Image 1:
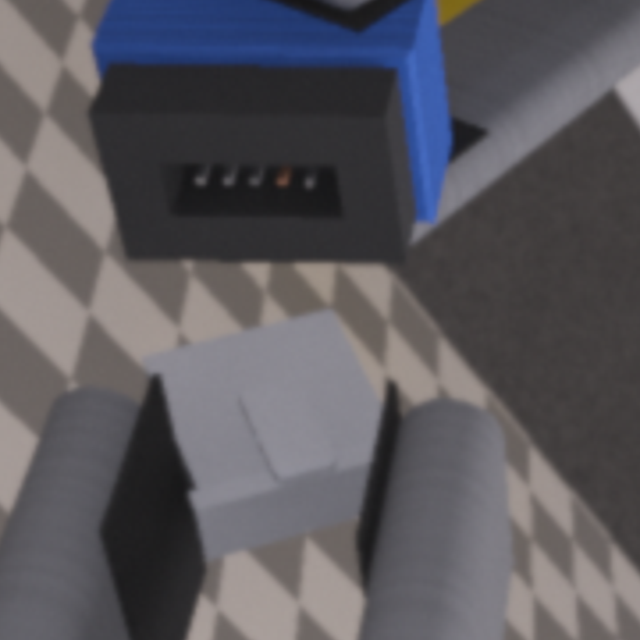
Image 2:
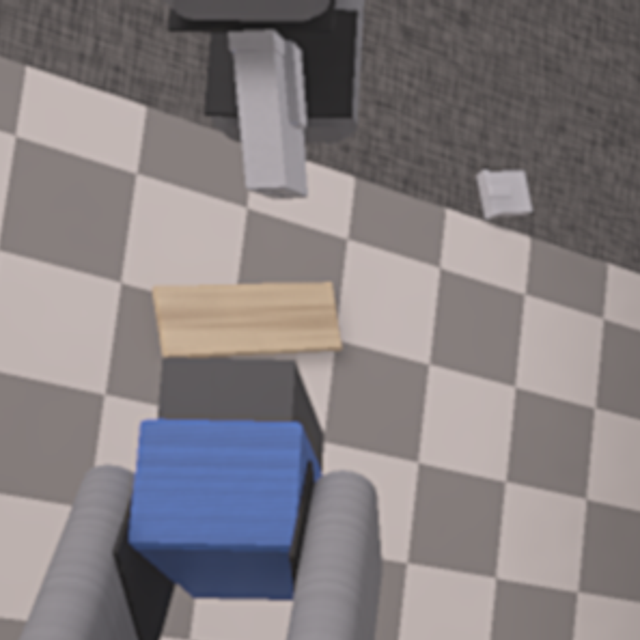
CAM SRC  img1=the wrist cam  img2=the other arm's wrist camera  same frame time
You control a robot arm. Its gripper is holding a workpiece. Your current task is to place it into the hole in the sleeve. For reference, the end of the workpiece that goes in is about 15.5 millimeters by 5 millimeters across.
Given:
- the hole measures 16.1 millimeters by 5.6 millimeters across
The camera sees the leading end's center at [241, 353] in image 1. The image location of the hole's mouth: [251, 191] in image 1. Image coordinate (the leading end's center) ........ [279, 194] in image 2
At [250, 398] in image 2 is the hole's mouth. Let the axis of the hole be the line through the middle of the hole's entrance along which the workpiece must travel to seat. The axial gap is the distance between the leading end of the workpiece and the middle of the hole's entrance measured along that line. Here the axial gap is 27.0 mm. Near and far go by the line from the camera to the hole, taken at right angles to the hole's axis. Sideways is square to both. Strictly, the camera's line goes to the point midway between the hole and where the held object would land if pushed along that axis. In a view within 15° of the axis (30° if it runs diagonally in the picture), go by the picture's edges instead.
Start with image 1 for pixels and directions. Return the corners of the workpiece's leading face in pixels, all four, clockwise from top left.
[140, 354], [330, 306], [336, 352], [151, 400]
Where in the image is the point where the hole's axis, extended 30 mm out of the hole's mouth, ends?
[184, 403]
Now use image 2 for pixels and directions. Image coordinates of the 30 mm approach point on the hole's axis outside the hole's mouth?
[265, 192]
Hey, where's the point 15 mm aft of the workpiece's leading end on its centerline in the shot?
[268, 73]
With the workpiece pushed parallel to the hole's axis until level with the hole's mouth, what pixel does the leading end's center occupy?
[266, 386]
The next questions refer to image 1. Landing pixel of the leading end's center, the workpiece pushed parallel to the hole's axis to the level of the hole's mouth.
[296, 164]
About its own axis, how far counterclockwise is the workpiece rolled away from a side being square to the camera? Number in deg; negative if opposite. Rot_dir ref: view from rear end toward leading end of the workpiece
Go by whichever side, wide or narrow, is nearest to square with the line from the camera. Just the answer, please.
-11
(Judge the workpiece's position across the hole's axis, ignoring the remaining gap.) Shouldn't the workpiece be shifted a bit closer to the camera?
No
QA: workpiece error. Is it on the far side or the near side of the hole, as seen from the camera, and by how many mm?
Near side, 4.4 mm
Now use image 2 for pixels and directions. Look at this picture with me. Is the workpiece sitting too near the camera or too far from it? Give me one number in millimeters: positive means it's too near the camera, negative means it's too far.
+5.1 mm
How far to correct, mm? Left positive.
1.9 mm
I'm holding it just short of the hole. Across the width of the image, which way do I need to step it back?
To the left.
